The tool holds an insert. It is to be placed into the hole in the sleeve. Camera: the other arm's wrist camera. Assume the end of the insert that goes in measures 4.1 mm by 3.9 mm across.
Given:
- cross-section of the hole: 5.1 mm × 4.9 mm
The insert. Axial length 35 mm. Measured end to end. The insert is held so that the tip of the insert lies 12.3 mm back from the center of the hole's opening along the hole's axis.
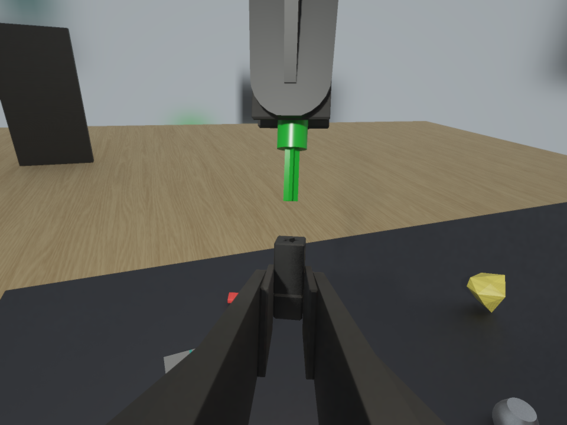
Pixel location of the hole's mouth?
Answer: (290, 239)
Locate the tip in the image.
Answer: (290, 201)
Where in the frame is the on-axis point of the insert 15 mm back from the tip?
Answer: (291, 146)
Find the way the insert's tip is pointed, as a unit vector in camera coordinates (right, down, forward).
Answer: [-0.04, 1.00, 0.02]
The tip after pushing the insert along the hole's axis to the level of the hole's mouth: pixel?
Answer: (289, 243)
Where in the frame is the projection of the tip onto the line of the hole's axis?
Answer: (291, 198)
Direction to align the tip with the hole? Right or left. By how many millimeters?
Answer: 0 mm
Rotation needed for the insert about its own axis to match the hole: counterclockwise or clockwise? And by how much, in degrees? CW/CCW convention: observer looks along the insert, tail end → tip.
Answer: Can't tell exactly from this view: probably between 8° clockwise and 23° counterclockwise. I'd look again from closer, or from another side.
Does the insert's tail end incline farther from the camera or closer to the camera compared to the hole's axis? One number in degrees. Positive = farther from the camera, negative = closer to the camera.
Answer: +11
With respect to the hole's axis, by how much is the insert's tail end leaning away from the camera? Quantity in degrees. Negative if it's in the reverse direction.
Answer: +11
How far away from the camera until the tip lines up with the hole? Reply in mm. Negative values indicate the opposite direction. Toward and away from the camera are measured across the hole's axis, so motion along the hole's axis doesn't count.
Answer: +4
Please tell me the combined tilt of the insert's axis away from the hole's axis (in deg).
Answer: 11
